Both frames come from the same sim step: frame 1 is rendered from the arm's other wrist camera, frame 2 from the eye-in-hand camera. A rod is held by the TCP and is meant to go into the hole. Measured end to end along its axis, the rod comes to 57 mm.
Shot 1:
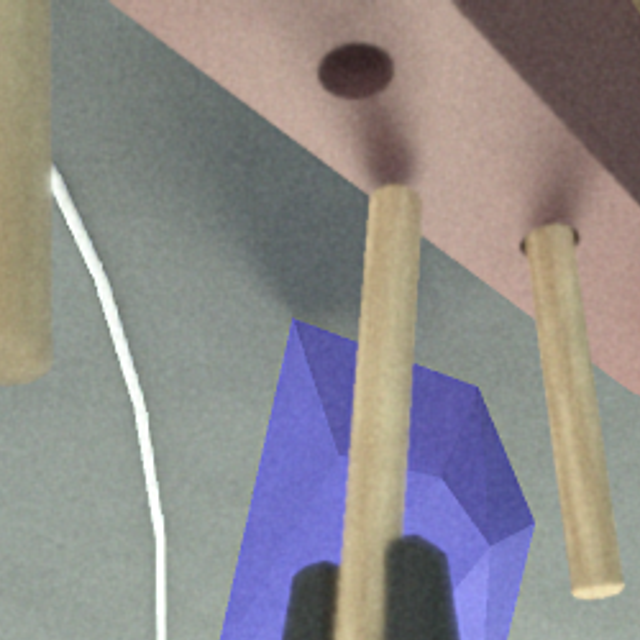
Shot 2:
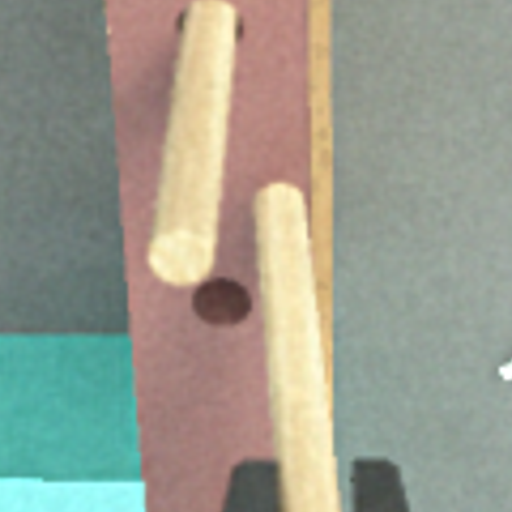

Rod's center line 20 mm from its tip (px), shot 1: [381, 409]
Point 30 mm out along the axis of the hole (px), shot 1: [390, 446]
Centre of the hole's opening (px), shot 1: [356, 71]
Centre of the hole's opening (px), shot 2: [221, 302]
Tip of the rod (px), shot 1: [396, 200]
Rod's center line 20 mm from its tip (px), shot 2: [294, 359]
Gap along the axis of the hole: 1.6 mm
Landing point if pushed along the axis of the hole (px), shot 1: [394, 185]
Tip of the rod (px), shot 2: [278, 201]
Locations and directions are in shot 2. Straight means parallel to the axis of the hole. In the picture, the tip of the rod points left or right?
left
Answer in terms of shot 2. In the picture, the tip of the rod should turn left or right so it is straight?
right
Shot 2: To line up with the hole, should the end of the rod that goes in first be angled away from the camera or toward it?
away
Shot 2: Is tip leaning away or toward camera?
toward
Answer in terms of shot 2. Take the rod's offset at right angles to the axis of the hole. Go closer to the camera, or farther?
Farther.
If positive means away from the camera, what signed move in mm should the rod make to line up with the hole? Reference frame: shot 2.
+13.0 mm
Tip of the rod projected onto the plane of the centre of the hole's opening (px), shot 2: [279, 192]
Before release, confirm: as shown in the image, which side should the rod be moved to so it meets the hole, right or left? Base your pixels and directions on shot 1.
Left
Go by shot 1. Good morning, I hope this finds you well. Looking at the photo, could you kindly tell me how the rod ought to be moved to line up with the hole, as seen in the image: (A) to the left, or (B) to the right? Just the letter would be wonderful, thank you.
A
